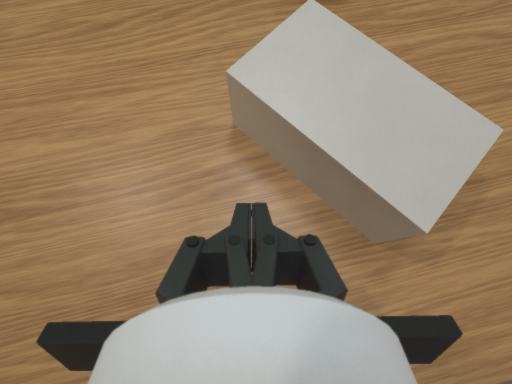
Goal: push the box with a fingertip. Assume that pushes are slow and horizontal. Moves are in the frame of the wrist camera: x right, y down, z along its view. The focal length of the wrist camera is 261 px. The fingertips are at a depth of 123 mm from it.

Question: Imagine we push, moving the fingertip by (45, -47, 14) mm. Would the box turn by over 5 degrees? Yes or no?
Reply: No

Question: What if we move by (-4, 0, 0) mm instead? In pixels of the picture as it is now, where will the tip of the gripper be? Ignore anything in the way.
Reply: (244, 221)

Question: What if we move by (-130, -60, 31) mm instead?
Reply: (31, 111)

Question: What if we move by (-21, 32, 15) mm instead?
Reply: (211, 277)

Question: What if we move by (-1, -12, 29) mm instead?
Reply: (250, 194)
